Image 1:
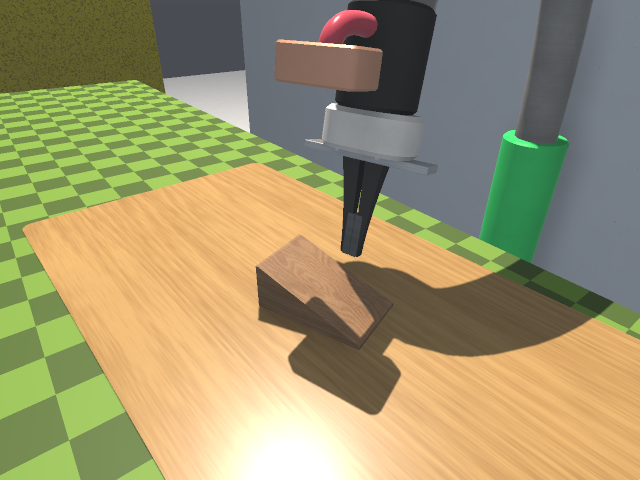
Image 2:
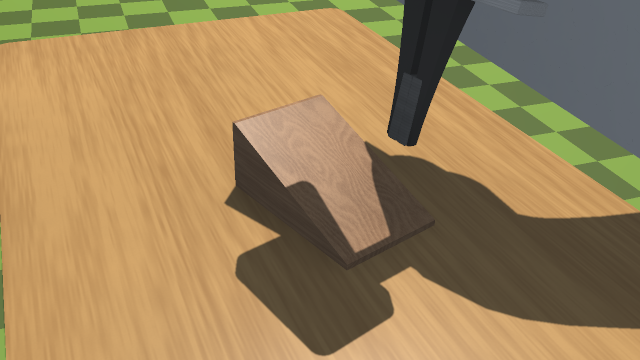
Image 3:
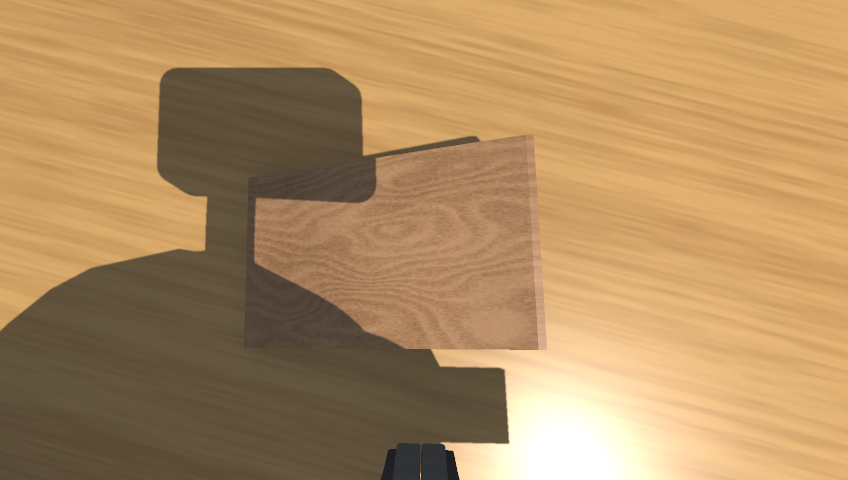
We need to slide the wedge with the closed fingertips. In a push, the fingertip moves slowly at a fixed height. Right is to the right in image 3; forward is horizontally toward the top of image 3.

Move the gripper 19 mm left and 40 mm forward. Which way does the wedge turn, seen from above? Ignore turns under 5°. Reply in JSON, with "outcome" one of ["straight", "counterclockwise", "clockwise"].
{"outcome": "clockwise"}
